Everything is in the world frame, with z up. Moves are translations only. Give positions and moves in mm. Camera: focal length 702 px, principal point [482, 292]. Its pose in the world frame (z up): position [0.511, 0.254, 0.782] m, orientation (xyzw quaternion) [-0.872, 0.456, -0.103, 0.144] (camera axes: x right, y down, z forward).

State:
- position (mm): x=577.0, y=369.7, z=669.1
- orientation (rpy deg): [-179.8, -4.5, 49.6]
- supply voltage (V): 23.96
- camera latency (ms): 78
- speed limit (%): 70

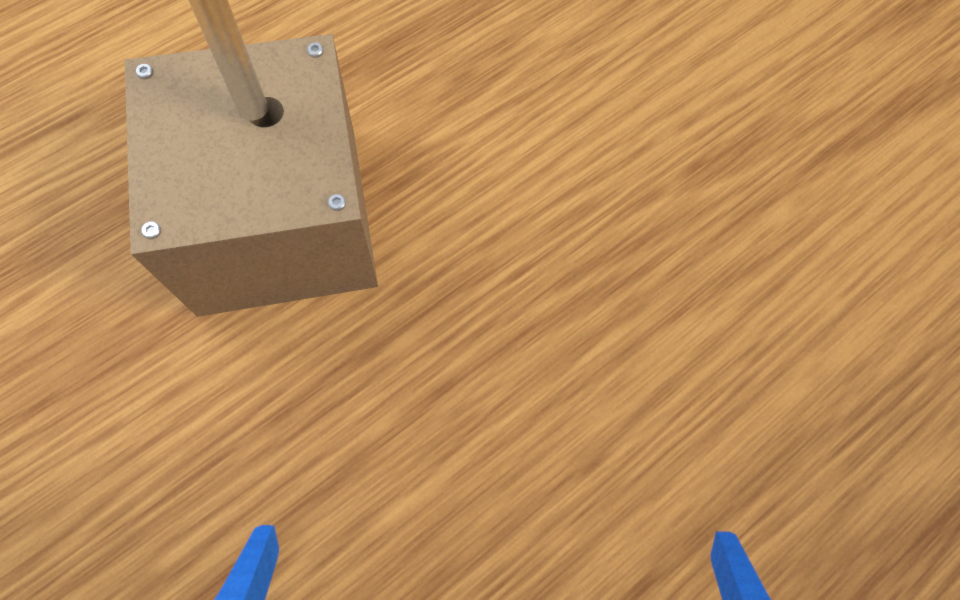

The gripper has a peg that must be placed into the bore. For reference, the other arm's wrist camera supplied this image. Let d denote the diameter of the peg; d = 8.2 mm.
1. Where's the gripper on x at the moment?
577.0
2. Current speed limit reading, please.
70%
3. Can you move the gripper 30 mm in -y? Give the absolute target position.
x=577.0, y=339.7, z=669.1
